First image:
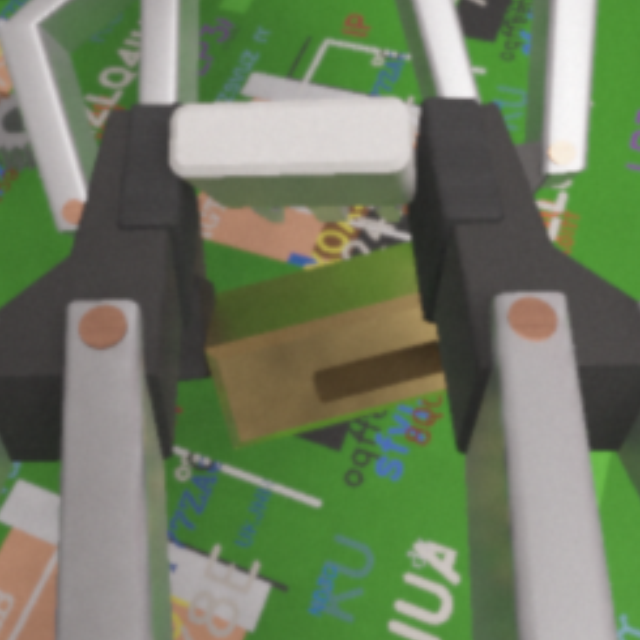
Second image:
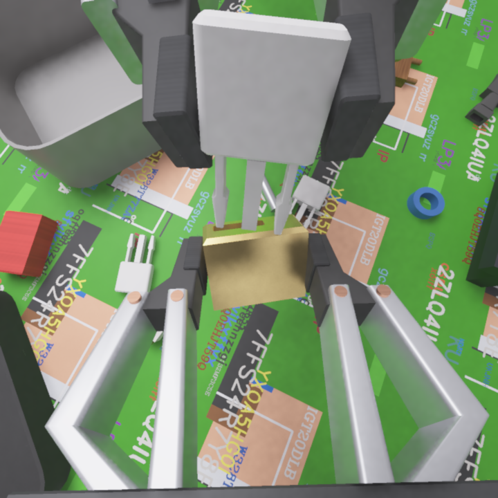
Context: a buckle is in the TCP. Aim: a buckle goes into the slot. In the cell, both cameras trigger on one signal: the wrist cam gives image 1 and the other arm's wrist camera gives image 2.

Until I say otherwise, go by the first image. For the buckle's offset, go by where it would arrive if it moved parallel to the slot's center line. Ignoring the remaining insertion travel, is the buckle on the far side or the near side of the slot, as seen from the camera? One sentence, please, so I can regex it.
It is on the near side.
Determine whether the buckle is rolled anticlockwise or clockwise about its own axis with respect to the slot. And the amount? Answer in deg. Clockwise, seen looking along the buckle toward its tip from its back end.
Clockwise, 14 deg
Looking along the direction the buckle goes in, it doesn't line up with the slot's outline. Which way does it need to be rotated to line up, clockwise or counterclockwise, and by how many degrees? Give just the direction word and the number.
counterclockwise 14
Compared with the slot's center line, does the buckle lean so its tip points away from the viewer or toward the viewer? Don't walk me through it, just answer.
Away
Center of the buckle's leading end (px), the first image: (334, 206)
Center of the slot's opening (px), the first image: (379, 371)
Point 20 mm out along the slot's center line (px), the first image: (395, 420)
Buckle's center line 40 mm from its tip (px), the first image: (295, 148)
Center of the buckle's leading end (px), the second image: (249, 225)
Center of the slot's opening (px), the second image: (238, 225)
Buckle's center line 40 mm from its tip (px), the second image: (267, 67)
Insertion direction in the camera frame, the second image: [0.07, 0.88, 0.47]
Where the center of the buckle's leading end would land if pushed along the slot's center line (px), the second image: (251, 263)
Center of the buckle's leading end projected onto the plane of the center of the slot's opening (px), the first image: (328, 191)
